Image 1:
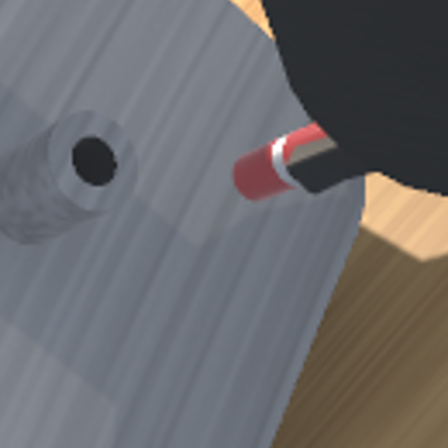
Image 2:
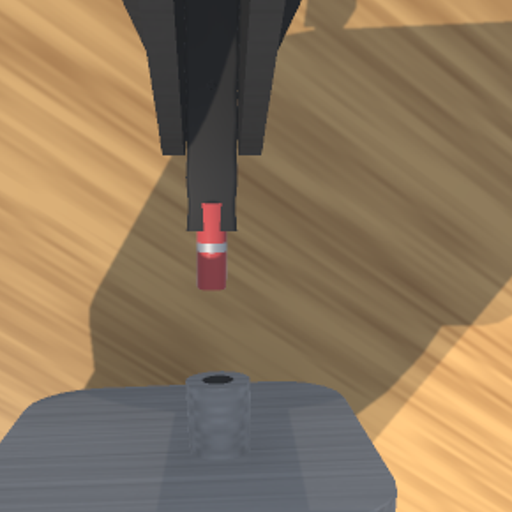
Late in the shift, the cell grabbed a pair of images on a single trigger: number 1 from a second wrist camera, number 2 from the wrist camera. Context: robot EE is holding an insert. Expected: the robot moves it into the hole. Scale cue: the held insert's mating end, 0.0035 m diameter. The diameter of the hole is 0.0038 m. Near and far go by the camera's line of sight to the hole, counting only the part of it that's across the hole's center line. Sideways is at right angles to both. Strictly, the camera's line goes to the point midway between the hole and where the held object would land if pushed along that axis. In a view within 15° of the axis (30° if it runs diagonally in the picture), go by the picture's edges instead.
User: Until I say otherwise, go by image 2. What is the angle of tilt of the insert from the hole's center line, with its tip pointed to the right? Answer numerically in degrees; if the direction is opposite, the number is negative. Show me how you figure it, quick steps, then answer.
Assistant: Tip at (211, 288)
20 mm back along its center line: (211, 99)
If it were straight, that would be at (204, 100)
The difference has a component of 7.0 px to the right
At about 9.15 px/mm, that's 7.0 / 9.15 = 0.8 mm
Its back end leans asin(0.8 / 20) = 2° that way, so its tip points to the left
Answer: -2

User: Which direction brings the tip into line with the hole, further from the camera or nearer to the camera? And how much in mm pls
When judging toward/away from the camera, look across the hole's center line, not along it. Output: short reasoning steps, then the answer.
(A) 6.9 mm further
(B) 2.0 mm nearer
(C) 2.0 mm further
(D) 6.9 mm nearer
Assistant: Image 2: tip at (211, 288), hole at (217, 379)
Image 1: tip at (252, 177), hole at (94, 161)
Let g be the gap along the axis, d the offset away from image 2's camera, and s the offset to the right in image 2
s ≈ -0.3 mm
In image 2 it looks 11.0 mm out along the axis: 0.96 g + 0.27 d = 11.0
In image 1 it looks 5.9 mm across the axis (down is positive): 0.88 d + 0.48 s = 5.9
Solving: g = 9.5 mm, d = 6.9 mm
Answer: D

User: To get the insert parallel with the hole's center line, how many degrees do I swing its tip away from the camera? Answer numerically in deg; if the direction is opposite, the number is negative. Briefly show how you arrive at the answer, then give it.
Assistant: If it were straight, the insert would be seen about 81° from end-on
It's seen about 79° from end-on
Its back end leans 81 - 79 = 2° nearer to the camera, so its tip points further from the camera
Answer: -2
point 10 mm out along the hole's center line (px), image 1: (183, 116)
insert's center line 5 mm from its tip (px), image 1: (300, 157)
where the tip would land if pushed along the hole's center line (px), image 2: (214, 365)
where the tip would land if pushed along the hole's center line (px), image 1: (165, 214)

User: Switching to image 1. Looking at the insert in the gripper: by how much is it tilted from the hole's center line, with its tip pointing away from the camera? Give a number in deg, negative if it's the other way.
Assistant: 3
